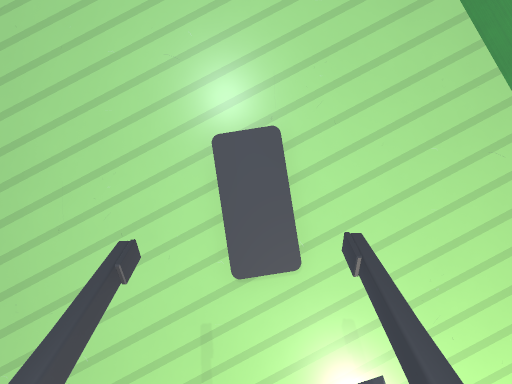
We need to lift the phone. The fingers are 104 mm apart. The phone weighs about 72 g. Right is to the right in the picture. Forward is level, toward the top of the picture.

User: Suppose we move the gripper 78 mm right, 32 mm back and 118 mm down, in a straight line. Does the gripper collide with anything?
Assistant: No

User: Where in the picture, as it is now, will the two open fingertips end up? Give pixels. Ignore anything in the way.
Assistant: [276, 260] and [387, 256]

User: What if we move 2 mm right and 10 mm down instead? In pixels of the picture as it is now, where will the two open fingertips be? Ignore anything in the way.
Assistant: [150, 244] and [340, 238]

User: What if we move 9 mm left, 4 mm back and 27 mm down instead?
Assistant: [143, 246] and [313, 241]

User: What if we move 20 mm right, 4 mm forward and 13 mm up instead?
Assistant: [169, 244] and [394, 236]

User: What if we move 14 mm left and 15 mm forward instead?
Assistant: [112, 217] and [315, 210]
